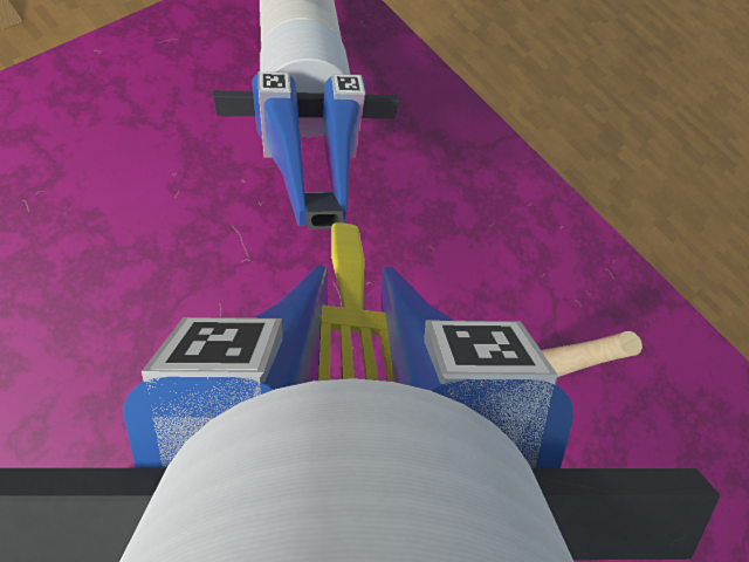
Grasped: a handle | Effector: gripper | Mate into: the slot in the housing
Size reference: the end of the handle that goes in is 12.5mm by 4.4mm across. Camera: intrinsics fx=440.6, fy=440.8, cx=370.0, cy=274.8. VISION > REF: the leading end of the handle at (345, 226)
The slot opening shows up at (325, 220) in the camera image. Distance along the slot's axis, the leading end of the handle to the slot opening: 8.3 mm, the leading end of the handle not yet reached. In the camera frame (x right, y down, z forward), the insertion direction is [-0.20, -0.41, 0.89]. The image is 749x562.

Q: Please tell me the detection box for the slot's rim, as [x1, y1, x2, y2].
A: [311, 214, 339, 226]
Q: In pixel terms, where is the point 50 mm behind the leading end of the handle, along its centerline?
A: (348, 265)
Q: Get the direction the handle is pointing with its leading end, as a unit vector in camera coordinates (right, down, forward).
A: [-0.08, -0.39, 0.92]
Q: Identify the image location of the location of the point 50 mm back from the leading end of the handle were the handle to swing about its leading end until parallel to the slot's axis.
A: (365, 268)
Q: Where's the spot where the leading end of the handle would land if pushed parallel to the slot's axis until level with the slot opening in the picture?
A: (342, 220)
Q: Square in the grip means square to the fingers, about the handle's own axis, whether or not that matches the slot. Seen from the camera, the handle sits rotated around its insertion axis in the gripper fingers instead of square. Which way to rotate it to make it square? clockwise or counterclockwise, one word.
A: counterclockwise
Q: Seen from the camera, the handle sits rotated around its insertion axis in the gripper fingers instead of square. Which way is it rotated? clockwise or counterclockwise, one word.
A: clockwise
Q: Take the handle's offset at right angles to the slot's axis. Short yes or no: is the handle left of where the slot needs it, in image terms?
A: No
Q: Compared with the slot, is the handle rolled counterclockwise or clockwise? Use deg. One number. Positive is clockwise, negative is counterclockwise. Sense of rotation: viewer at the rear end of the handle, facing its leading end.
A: 8
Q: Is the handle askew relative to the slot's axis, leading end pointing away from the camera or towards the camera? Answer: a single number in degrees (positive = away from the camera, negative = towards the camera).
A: 4
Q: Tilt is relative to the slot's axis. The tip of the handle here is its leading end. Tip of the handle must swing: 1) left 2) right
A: 1
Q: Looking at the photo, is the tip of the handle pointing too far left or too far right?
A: It's pointing too far right.
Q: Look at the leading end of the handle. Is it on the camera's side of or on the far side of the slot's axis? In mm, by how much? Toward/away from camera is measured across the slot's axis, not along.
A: far side, 3.6 mm
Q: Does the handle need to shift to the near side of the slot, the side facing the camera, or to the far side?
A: near
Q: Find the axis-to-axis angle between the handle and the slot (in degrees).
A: 7 deg
